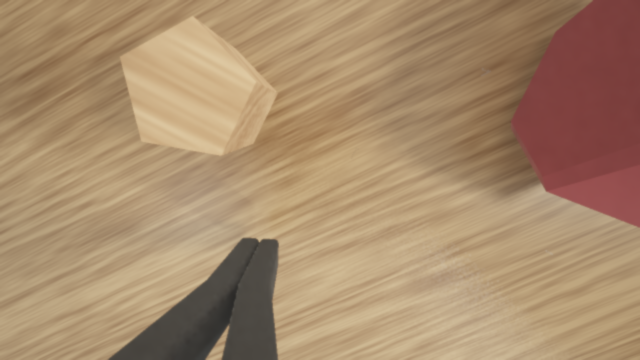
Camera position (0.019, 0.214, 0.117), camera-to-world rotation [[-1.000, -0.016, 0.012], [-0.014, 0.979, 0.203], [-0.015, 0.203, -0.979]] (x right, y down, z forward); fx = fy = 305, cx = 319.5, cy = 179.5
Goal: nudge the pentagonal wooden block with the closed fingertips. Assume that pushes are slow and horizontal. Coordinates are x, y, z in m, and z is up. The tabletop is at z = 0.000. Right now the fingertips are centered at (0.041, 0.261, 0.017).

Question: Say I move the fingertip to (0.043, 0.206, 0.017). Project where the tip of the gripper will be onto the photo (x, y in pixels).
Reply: (250, 90)

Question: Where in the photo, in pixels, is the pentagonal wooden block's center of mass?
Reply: (212, 96)

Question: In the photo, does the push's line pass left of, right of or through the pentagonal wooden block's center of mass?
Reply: Right of it

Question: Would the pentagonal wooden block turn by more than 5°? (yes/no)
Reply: yes
